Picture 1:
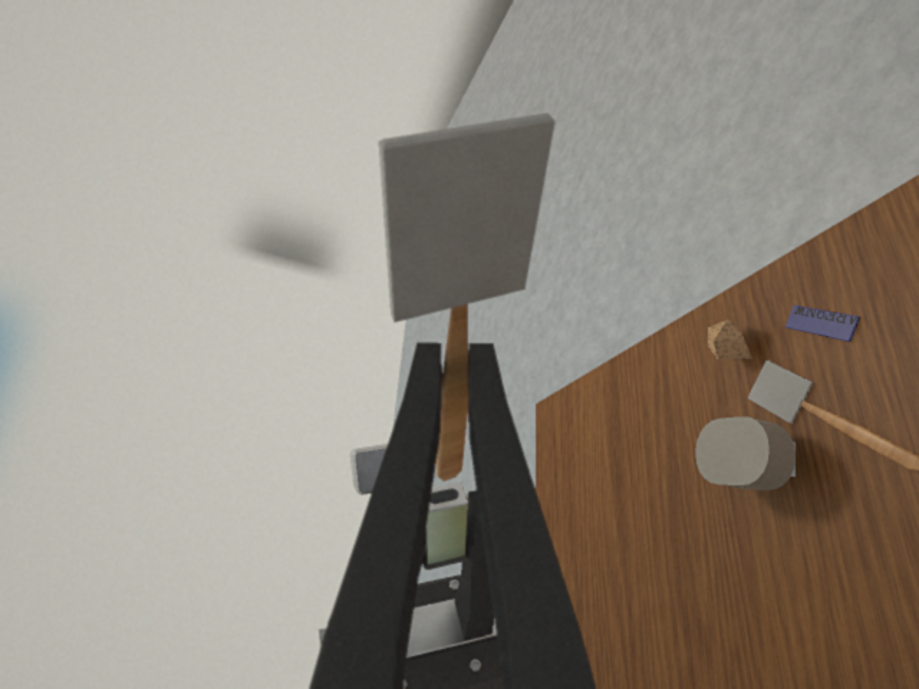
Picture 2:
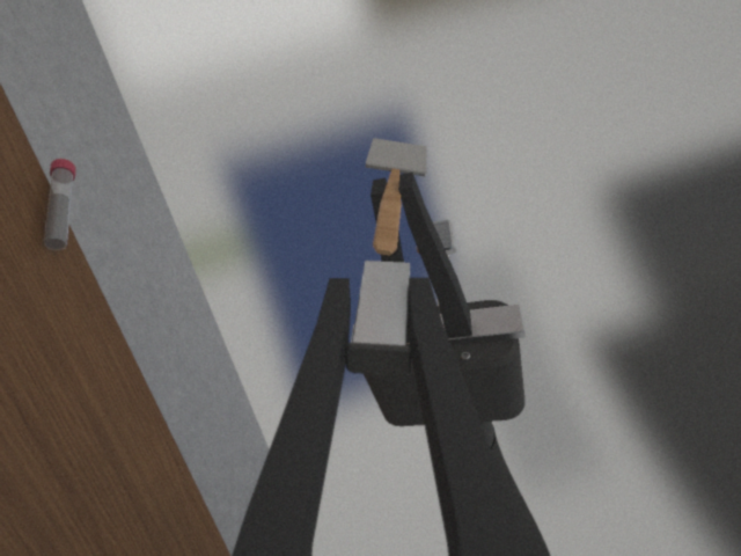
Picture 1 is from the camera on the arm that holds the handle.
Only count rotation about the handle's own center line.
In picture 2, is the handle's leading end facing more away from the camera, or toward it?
toward

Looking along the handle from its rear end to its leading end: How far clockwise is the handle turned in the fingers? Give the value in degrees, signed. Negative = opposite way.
-22

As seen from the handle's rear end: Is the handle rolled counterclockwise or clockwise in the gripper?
counterclockwise

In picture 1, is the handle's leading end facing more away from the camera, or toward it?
away
